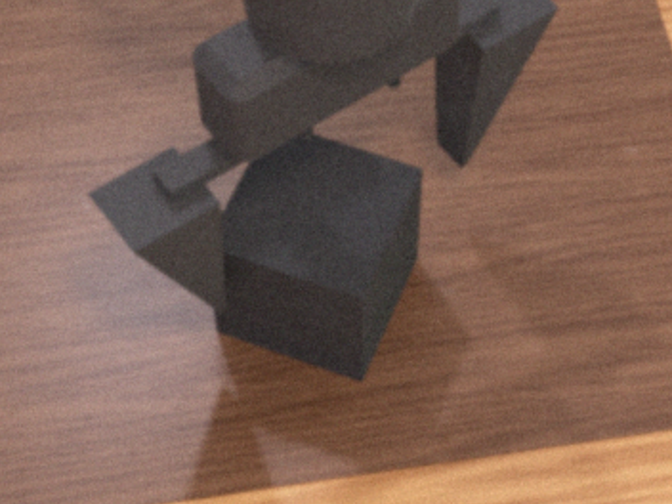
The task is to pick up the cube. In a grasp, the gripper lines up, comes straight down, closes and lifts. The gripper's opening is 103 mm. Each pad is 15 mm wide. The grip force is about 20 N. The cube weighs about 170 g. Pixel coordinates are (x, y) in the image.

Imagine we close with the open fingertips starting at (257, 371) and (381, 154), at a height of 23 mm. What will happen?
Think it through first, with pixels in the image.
Way in: clear.
The fingers overlap it by 34 mm from their tips.
Width at the pads: 57 mm
Once gripped, the pads press on it head-on.
Weight: about 170 g
Center of mass: (317, 252), 1 mm horizontally from the middle of where it's gripped
The pads can hold that.
Answer: It's held firmly, and lifts cleanly.
